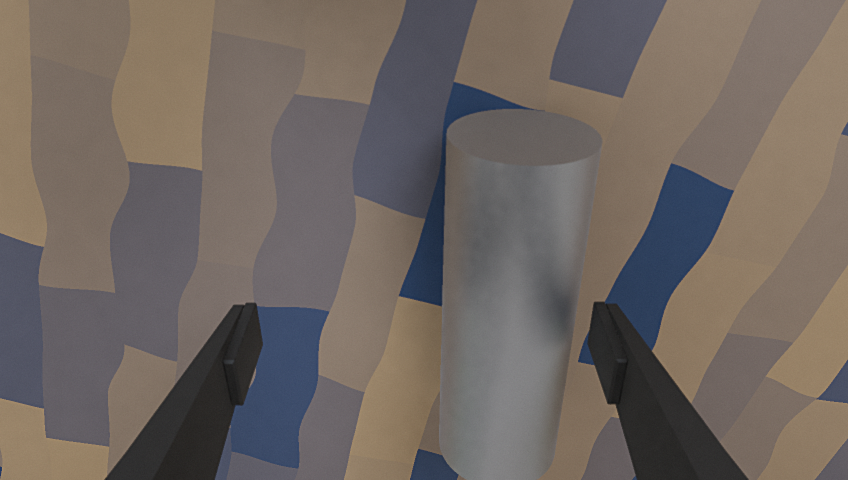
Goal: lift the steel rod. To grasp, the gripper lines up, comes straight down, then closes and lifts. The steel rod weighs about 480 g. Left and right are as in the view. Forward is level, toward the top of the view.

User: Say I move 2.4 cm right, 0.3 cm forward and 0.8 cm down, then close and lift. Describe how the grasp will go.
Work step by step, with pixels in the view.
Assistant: Open fingertips: (370, 292) and (688, 290)
Their height above the table: 1.3 cm
Way in: clear.
The fingers overlap it by 1.7 cm from their tips.
Width at the pads: 2.9 cm
Once gripped, the pads press on it head-on.
Weight: about 480 g
Center of mass: (508, 309), 0.4 cm horizontally from the middle of where it's gripped
The pads can hold that.
Answer: It's held firmly, and lifts cleanly.

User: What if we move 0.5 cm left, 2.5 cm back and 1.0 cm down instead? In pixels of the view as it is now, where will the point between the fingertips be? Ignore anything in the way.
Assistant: (404, 377)
